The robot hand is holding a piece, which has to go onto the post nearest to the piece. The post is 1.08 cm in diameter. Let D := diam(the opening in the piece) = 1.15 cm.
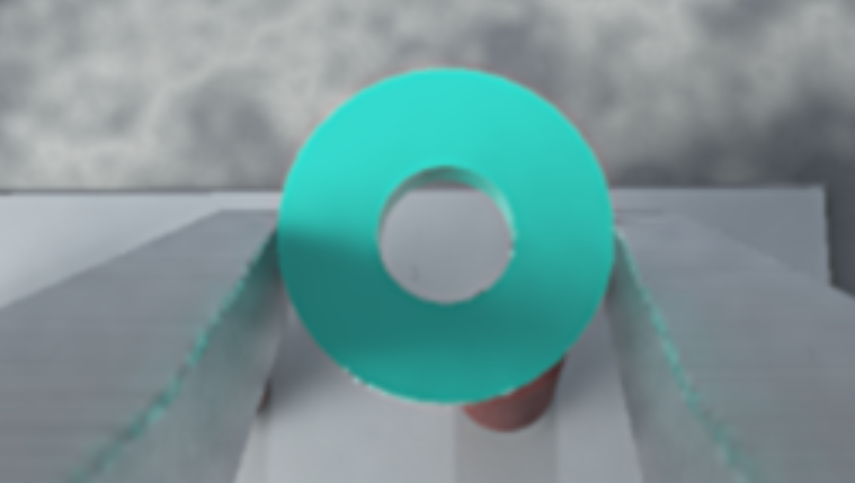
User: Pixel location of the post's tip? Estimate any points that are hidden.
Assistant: (509, 338)

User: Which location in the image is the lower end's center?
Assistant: (446, 244)

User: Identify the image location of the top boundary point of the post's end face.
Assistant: (509, 293)

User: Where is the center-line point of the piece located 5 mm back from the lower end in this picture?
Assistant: (446, 237)

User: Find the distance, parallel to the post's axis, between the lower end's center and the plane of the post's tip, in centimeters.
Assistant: Hard to tell when looking along the axis: probably 0.00 to 1.40 cm. A look from the side would settle it.

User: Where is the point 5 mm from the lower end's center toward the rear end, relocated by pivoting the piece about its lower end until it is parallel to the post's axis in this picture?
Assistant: (445, 230)

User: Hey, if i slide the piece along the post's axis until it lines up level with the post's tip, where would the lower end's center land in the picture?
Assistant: (447, 268)

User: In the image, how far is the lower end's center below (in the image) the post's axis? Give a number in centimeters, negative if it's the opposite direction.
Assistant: -0.67

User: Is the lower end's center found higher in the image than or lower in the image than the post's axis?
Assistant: Higher

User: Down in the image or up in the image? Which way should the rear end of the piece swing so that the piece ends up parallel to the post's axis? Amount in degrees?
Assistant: Up, 7°

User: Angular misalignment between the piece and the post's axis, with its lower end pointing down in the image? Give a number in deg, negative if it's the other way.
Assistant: -7

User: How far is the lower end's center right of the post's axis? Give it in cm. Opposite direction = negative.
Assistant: -0.57

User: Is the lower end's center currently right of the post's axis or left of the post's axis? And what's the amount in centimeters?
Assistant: Left, 0.57 cm
